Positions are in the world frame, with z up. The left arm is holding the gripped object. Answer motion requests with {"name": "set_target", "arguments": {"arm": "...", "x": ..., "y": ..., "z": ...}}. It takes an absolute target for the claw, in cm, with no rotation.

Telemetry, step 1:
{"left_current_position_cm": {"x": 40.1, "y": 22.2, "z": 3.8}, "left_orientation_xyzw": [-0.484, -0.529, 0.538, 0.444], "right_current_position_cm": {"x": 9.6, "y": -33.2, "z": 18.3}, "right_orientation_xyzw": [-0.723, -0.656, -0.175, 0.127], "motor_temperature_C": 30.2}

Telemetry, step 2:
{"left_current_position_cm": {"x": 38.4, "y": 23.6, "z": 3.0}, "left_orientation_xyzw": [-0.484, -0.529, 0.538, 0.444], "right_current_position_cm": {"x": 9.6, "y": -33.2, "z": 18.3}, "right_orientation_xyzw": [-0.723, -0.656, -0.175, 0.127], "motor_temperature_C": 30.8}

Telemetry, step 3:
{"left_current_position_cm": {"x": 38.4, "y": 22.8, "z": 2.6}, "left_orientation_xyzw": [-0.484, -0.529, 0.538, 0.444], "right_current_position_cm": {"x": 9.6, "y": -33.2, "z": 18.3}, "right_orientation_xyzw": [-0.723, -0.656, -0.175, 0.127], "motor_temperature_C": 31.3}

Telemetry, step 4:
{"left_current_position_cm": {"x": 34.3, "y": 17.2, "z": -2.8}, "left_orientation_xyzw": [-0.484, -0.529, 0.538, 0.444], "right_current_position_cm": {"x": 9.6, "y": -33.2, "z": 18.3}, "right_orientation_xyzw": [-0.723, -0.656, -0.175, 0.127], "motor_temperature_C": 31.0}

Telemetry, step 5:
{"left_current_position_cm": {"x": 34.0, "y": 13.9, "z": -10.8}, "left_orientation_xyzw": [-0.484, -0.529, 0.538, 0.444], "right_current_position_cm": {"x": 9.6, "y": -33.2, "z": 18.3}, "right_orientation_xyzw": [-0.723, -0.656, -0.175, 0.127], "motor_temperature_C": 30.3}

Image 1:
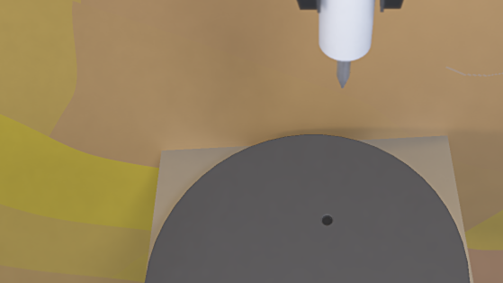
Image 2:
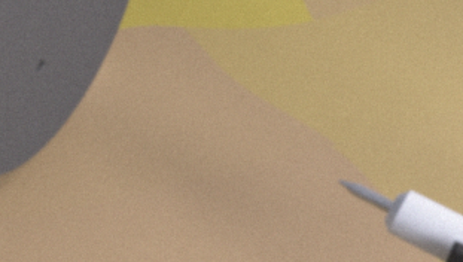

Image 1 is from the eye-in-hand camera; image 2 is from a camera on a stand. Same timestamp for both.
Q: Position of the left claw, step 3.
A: {"x": 38.4, "y": 22.8, "z": 2.6}
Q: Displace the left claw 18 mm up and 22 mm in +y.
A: {"name": "set_target", "arguments": {"arm": "left", "x": 34.0, "y": 16.1, "z": -9.0}}
